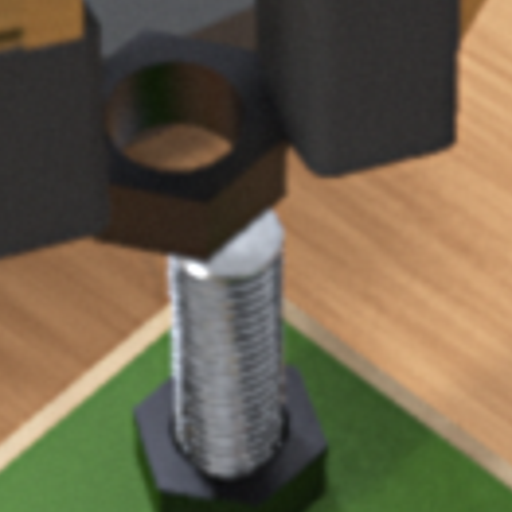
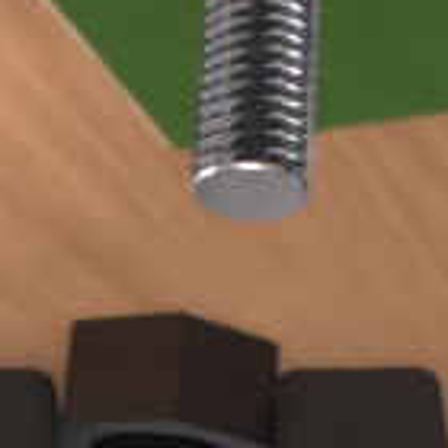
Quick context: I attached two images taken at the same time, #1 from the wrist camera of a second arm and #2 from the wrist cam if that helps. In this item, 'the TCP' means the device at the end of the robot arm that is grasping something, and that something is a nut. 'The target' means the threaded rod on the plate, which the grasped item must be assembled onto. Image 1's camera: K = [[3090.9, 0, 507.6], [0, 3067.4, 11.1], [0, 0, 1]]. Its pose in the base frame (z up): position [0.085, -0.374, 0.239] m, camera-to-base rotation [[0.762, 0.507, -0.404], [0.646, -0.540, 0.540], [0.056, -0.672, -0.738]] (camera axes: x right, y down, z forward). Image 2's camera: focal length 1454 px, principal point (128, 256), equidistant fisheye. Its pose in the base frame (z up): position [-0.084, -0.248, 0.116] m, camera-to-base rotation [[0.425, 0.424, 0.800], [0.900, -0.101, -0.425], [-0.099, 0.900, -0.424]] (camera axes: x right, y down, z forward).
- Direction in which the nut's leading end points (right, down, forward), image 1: [-0.08, 0.64, 0.76]

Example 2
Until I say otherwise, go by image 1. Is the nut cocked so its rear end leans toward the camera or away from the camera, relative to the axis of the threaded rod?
Toward
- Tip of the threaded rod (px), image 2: (249, 195)
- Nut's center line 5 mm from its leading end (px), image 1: (175, 131)
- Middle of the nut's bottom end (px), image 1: (175, 177)

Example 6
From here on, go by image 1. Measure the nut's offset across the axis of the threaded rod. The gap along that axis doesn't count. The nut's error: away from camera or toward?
Toward the camera.

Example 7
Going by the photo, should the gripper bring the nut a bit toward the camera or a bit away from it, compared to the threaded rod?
A bit away from the camera, 3.4 mm.
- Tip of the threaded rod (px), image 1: (226, 233)
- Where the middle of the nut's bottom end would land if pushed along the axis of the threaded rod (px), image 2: (183, 204)
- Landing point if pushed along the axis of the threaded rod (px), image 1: (179, 273)
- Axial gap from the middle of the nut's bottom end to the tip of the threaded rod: 10.3 mm
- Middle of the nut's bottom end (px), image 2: (170, 348)
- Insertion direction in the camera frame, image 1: [-0.06, 0.67, 0.74]
